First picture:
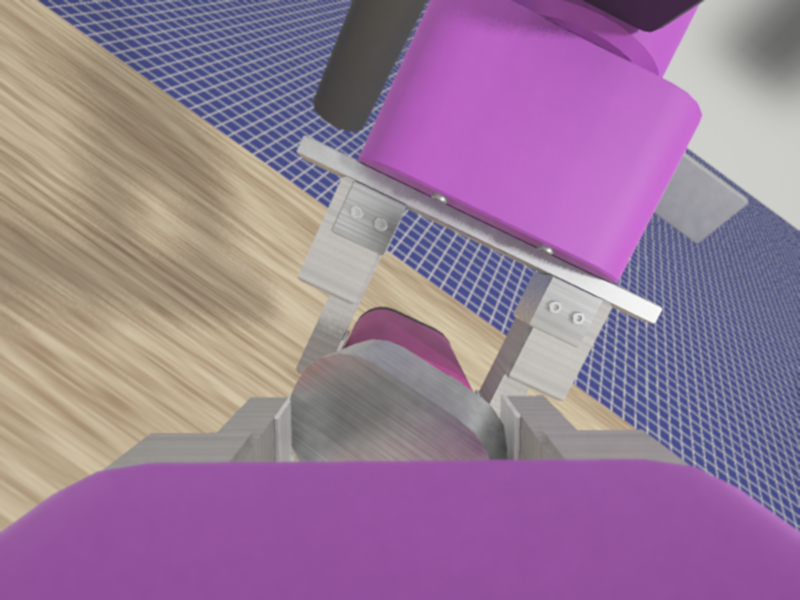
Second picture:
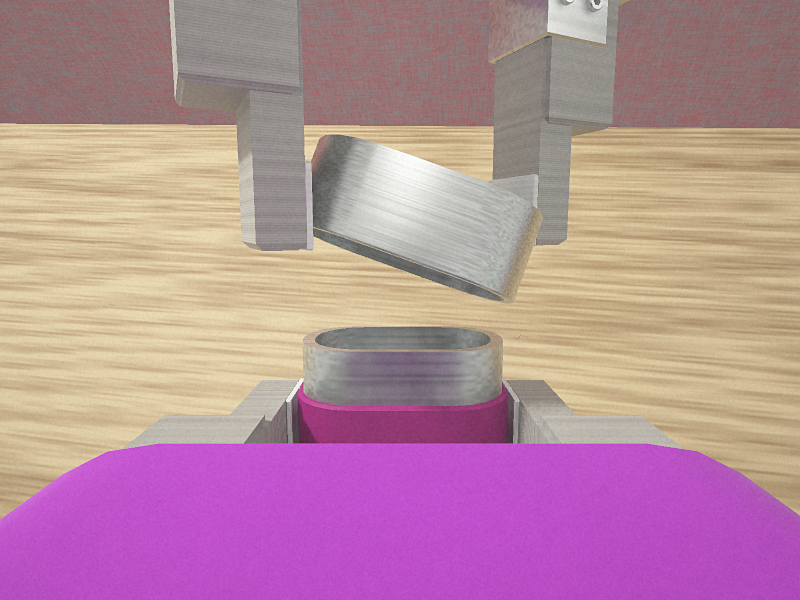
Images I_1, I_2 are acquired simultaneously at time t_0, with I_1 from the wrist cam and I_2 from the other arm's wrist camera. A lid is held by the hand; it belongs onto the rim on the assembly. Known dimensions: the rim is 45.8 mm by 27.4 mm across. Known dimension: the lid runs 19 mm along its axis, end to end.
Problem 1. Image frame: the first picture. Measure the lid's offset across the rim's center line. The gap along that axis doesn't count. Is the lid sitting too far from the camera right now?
No
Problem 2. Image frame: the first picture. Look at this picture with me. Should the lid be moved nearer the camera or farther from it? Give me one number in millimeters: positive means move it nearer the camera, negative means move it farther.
-3 mm
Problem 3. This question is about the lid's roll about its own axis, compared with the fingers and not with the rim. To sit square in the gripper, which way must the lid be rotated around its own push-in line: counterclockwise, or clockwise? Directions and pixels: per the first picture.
It must be rotated counterclockwise, by 28 degrees.
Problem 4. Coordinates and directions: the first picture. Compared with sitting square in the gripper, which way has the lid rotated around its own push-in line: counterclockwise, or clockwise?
It has rotated clockwise, by 28 degrees.
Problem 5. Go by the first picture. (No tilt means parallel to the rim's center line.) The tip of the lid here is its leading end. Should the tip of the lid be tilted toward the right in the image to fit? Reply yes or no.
no
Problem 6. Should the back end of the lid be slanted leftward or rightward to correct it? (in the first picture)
It should be slanted rightward.
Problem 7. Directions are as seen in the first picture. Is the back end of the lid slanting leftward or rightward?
It slants leftward.
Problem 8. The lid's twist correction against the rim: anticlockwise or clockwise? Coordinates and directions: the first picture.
The twist correction is anticlockwise.
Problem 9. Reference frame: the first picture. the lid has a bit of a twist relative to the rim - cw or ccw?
cw
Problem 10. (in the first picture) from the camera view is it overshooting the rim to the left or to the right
to the right
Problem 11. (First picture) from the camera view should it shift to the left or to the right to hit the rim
to the left
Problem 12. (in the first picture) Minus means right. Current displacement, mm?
-2 mm
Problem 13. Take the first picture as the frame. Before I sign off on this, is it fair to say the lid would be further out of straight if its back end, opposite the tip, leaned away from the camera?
No
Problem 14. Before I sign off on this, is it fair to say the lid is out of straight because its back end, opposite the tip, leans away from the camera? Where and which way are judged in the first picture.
No
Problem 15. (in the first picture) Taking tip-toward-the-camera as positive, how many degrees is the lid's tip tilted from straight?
-2 degrees
